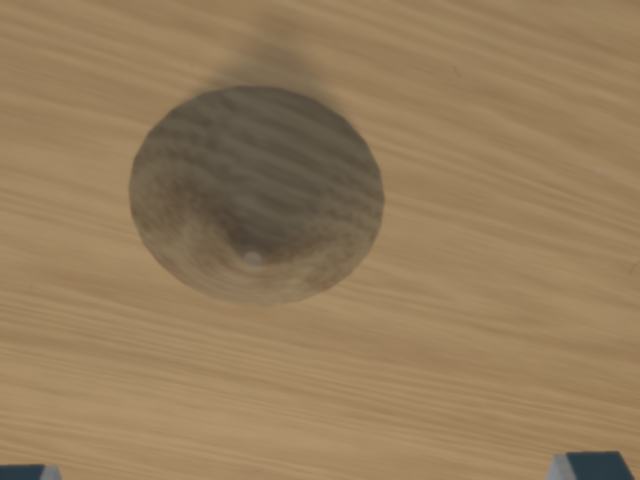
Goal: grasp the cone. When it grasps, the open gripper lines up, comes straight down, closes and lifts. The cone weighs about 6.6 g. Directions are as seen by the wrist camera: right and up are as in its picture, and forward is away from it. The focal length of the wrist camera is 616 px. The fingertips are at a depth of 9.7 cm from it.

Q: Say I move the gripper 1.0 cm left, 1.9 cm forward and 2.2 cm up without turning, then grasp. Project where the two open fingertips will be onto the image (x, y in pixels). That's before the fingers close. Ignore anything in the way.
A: (55, 326) and (457, 319)

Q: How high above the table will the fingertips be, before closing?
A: 1.3 cm

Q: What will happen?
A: The fingers miss it, and close on air.
